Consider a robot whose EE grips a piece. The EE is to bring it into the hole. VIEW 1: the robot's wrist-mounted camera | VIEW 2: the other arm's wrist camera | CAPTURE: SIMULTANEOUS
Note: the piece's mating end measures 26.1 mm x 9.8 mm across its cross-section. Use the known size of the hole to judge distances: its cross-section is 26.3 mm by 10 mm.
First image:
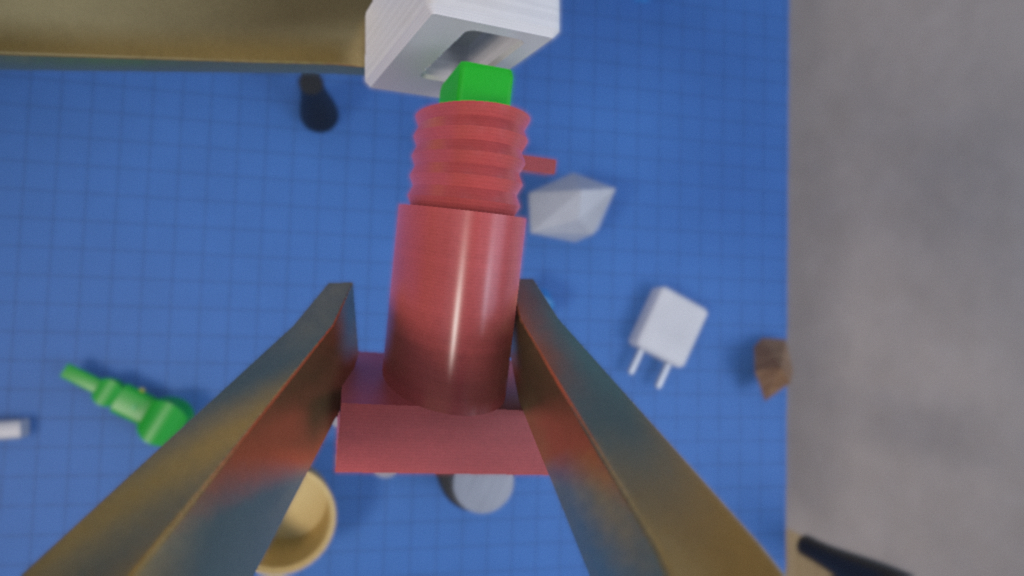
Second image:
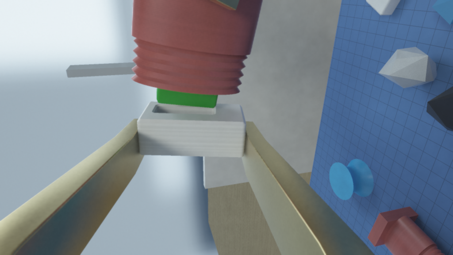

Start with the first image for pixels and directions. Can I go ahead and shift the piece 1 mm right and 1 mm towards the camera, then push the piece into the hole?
Not yet. That move goes the wrong way. Swing the piece's tail end 6° right and 7° towards the camera, pivoting on its tip. Turn it 11° clockwise, as seen from its tail end. Shift the piece 1 mm left and 1 mm towards the camera. Then push it straight in.
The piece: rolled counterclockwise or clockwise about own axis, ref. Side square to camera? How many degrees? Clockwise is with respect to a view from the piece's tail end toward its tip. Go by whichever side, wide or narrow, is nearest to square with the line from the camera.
Clockwise, 10°
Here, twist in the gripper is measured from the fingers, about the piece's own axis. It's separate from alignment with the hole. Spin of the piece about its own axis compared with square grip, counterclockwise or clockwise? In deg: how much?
Clockwise, 10°
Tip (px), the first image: x=474, y=78
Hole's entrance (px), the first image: x=468, y=60
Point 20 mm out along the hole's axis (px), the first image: x=467, y=164
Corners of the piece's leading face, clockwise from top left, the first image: x=461, y=60, x=513, y=69, x=484, y=92, x=441, y=85
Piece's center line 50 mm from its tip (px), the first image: x=446, y=332
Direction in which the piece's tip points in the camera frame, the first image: [0.12, -0.99, -0.10]
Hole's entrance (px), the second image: x=184, y=109
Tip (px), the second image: x=185, y=101
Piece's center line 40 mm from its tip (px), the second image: x=199, y=6
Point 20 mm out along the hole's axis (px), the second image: x=184, y=64
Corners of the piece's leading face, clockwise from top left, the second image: x=157, y=94, x=211, y=100, x=214, y=108, x=157, y=103
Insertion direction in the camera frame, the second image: [-0.05, 0.91, 0.40]
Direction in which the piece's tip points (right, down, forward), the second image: [-0.19, 0.88, 0.43]
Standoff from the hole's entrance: 3 mm
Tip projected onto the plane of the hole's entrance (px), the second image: x=186, y=108
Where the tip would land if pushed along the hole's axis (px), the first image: x=474, y=62
